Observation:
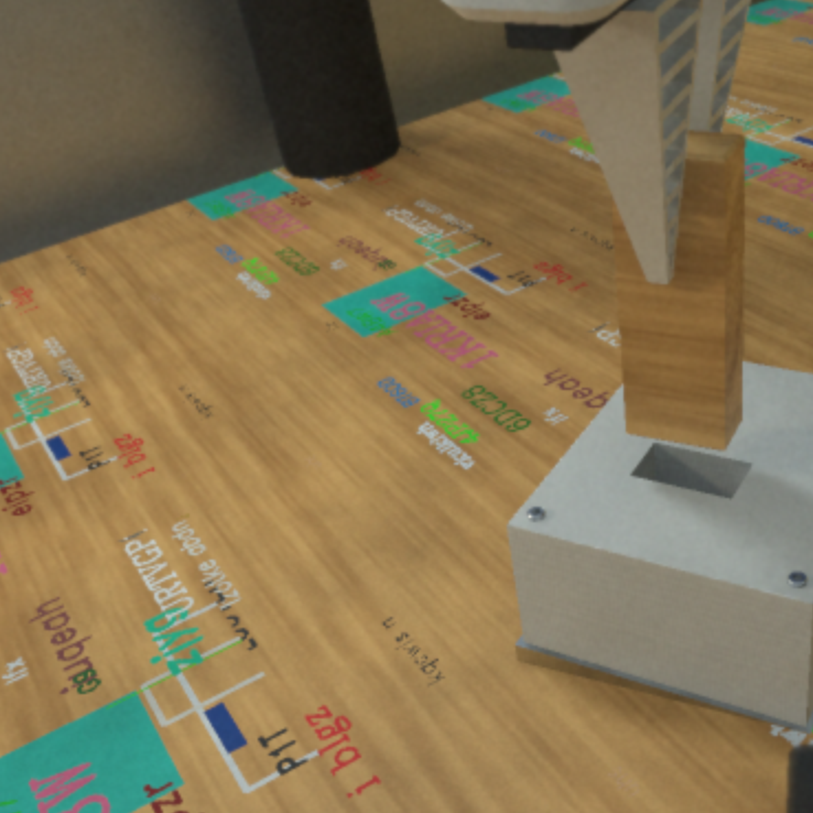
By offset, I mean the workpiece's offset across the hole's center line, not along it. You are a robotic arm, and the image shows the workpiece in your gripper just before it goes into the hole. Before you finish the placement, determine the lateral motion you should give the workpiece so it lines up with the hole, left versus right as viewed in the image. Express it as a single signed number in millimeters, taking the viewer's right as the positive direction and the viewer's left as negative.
+1.6 mm
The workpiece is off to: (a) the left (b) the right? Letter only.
a
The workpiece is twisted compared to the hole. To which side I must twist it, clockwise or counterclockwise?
Clockwise
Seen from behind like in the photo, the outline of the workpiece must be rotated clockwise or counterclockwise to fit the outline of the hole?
clockwise
